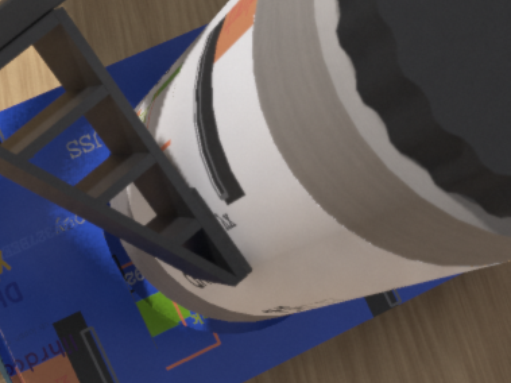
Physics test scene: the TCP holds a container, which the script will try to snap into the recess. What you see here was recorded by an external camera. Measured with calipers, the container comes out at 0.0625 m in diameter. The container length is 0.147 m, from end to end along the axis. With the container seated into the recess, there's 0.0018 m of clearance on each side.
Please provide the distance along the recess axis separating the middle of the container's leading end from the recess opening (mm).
24.1 mm

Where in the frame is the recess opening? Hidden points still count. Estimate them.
[225, 206]

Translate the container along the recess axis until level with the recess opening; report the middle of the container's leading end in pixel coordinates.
[208, 209]

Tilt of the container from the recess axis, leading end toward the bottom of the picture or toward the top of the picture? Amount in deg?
0°

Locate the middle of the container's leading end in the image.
[235, 192]

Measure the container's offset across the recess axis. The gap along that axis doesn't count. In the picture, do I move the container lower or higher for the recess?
Move it higher in the picture.

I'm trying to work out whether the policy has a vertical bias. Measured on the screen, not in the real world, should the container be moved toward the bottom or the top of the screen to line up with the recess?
Top

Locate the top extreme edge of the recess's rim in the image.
[222, 83]

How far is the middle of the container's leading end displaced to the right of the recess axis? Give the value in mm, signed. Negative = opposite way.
-4.6

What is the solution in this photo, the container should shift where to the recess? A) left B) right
B

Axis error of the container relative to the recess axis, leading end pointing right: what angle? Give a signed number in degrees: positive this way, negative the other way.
-1

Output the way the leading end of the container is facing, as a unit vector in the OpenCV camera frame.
[-0.18, 0.14, 0.97]

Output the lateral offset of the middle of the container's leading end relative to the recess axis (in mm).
4.7 mm
